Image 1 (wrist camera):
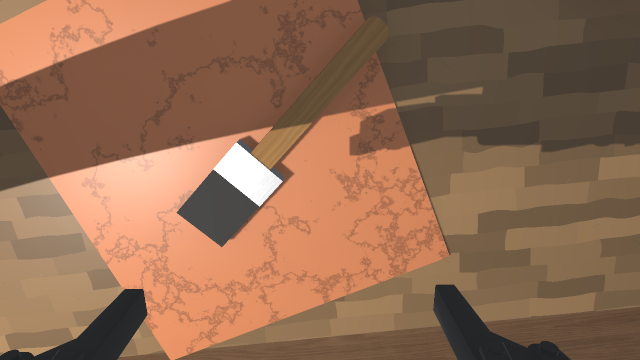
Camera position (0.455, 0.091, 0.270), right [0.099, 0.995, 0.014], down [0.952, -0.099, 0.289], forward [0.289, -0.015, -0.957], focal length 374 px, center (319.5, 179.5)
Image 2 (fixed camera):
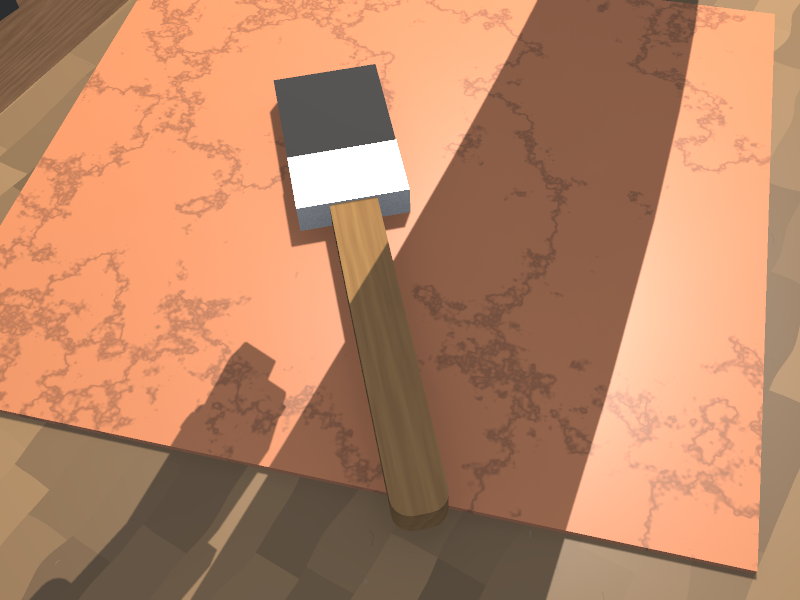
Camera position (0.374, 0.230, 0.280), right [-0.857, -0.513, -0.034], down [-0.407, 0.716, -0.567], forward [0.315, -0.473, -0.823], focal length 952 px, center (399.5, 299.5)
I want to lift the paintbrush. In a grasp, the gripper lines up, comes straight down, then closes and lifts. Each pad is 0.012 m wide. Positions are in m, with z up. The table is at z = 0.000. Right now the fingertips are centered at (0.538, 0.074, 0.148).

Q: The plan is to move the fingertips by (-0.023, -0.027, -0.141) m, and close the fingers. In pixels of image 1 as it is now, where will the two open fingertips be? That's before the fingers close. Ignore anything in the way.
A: (184, 160) and (336, 158)

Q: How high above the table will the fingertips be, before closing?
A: 0.007 m

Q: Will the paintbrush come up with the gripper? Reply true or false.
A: true
